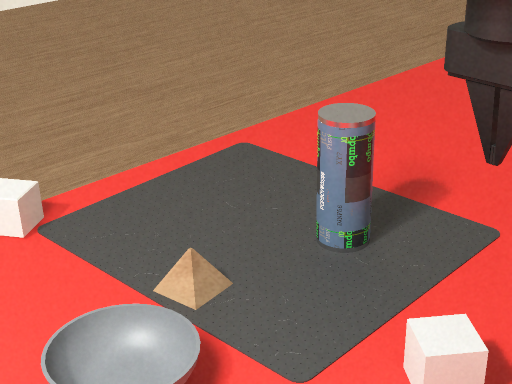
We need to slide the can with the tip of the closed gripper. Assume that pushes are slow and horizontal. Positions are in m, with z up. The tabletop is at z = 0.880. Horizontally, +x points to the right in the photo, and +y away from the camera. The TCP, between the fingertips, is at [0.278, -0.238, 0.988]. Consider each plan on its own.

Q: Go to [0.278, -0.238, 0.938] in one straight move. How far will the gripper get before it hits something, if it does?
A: All the way

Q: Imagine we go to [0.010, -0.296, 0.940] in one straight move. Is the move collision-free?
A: Yes
